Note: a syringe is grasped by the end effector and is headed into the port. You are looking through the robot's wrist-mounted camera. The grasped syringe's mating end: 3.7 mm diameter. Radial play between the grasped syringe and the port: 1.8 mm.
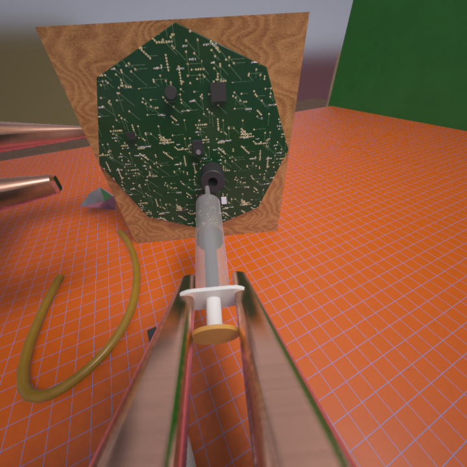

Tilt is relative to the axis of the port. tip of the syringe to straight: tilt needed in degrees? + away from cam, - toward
+6.3°
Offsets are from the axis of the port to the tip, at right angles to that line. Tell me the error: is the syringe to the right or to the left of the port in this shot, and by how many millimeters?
To the left, 4.3 millimeters
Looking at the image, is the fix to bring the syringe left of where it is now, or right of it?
The fix is to bring it right.
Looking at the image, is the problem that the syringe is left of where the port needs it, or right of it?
It's left of it.
